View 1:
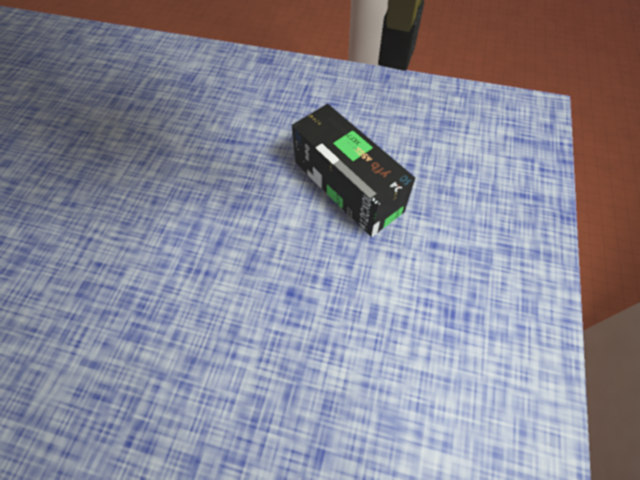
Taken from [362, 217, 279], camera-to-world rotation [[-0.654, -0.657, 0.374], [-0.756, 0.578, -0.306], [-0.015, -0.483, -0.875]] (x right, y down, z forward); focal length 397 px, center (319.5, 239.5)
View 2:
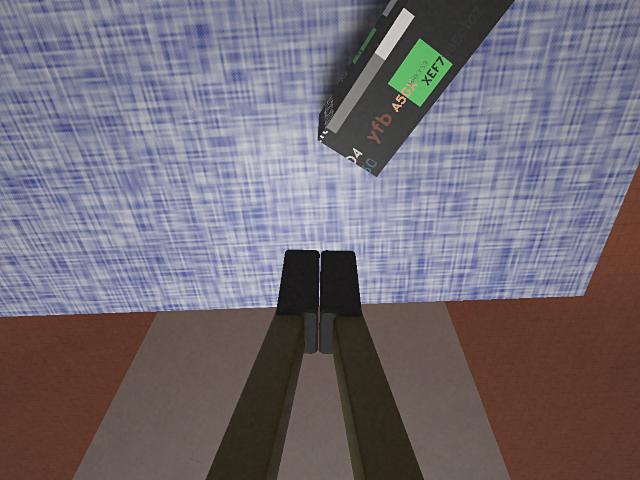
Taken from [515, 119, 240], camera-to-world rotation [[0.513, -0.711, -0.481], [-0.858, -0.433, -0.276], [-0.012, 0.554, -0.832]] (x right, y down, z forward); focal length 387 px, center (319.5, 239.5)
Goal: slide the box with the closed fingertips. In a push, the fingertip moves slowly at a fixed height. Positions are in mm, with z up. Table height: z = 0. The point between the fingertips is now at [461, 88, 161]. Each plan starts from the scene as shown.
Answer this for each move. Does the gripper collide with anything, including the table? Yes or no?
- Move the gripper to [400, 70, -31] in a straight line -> Yes
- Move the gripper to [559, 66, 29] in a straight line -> Yes
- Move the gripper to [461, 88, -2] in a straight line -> Yes
